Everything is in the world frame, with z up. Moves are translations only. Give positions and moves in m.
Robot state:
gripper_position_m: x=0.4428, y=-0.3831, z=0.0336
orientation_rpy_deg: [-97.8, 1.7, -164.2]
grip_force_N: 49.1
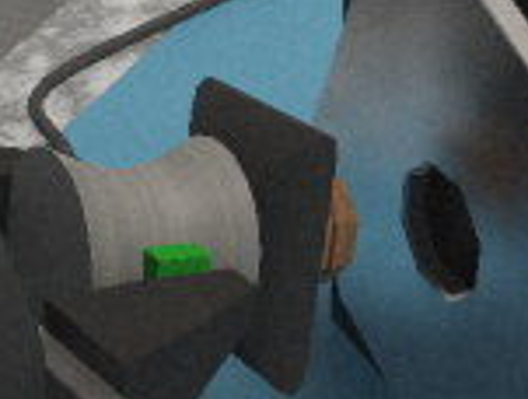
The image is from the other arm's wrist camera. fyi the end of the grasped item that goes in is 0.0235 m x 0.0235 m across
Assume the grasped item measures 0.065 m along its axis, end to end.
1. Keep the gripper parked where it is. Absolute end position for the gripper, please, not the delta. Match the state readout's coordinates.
x=0.4428, y=-0.3831, z=0.0336
